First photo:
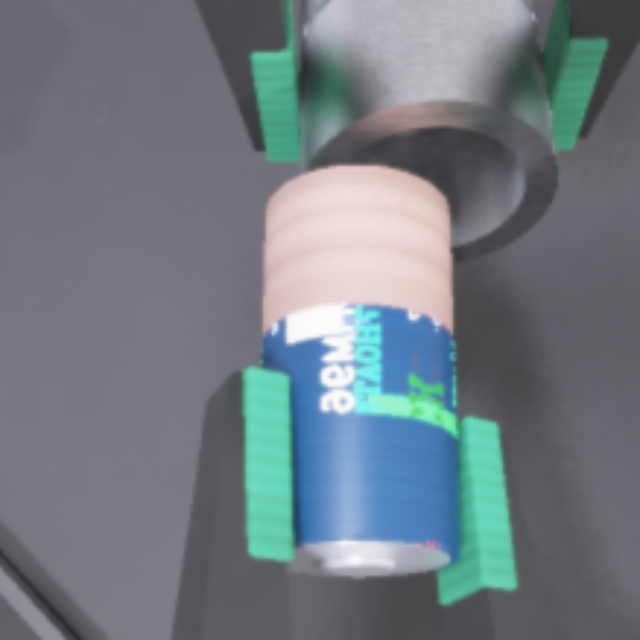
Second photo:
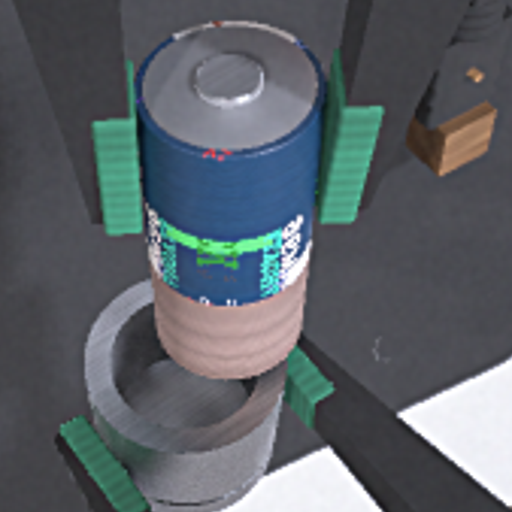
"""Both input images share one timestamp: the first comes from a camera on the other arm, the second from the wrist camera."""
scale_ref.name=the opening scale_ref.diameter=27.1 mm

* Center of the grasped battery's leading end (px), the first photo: [357, 215]

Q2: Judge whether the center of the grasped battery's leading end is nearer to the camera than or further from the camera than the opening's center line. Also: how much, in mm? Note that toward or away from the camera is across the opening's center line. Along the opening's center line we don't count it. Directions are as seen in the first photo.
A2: Further, 0.9 mm

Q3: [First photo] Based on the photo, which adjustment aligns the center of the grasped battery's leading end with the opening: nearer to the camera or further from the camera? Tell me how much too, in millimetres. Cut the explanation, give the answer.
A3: Nearer, 0.9 mm

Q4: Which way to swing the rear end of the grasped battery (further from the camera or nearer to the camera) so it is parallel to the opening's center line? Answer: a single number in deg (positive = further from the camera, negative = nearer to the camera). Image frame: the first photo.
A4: -7
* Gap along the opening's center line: 2.1 mm

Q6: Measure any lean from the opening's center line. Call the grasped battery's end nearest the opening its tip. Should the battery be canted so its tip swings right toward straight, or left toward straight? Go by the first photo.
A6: Left

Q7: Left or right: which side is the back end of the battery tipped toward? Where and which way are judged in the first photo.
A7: Left
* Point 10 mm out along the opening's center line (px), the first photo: [434, 252]
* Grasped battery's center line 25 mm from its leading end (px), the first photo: [358, 379]
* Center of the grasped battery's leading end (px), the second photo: [228, 320]
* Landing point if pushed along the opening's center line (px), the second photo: [228, 326]
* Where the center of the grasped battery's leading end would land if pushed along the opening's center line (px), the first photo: [357, 203]
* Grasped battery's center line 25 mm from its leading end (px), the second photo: [229, 219]
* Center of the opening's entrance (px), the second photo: [185, 360]
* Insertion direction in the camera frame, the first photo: [-0.04, -0.92, 0.39]
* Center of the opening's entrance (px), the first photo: [429, 194]
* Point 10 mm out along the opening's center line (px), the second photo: [185, 331]
